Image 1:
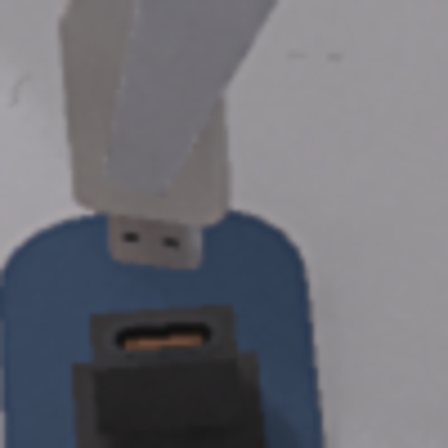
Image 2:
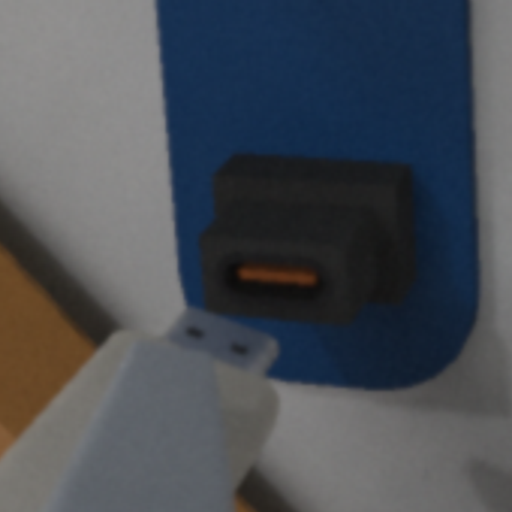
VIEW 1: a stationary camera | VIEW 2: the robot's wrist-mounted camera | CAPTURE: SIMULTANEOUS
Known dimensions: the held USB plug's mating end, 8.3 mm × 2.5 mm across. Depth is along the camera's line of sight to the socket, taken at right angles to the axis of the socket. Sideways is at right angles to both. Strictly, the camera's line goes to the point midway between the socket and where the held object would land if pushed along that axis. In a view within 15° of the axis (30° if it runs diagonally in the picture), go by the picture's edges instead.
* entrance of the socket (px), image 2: x=273, y=281
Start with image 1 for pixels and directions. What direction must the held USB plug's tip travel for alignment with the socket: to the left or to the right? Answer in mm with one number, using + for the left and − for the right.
0
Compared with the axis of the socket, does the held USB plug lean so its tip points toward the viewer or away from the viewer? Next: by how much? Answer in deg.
away, 1 degree
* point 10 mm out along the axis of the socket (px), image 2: x=228, y=339
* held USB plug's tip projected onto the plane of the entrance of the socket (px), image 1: x=162, y=334
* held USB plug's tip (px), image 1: x=156, y=257
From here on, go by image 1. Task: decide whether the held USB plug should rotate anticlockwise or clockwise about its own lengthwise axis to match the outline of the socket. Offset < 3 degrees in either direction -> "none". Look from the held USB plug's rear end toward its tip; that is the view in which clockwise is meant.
anticlockwise
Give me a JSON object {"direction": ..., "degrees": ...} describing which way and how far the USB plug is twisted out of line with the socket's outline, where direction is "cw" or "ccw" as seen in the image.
{"direction": "cw", "degrees": 17}
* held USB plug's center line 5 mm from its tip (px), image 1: x=153, y=216
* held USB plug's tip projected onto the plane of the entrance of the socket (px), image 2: x=272, y=278
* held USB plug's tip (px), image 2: x=230, y=333
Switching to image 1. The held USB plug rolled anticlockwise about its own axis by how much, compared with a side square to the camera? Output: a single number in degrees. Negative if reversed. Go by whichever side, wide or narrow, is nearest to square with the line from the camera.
-17
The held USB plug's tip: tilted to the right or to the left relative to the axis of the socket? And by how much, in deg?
0 degrees
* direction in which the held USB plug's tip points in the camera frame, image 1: [0.05, 0.72, 0.69]
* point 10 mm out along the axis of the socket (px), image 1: x=157, y=254
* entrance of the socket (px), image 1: x=163, y=336
